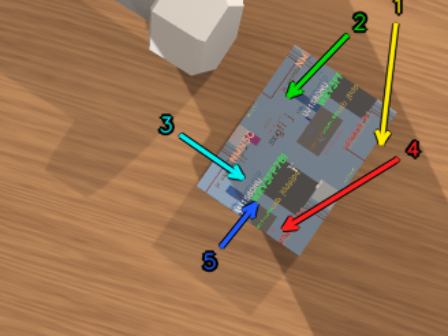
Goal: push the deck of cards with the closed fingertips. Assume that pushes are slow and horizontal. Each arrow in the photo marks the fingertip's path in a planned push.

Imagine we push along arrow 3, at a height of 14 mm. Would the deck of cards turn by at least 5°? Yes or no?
Yes
